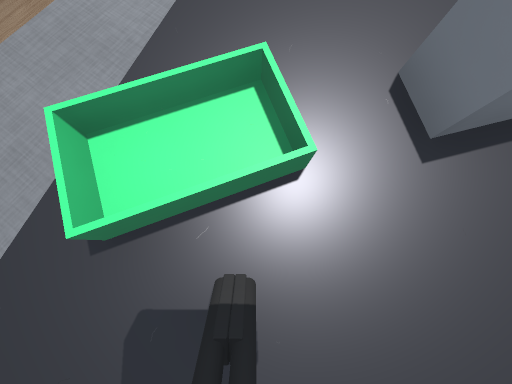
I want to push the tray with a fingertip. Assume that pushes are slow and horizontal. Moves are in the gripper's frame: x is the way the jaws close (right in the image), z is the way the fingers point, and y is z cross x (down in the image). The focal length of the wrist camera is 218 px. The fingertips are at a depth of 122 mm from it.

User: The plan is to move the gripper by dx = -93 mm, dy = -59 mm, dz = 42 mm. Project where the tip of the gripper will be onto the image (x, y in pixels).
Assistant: (91, 163)

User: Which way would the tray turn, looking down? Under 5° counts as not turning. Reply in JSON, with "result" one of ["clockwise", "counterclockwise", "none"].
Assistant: {"result": "clockwise"}

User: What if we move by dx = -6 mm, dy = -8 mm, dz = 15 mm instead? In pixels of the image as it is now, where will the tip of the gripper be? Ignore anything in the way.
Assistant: (227, 257)
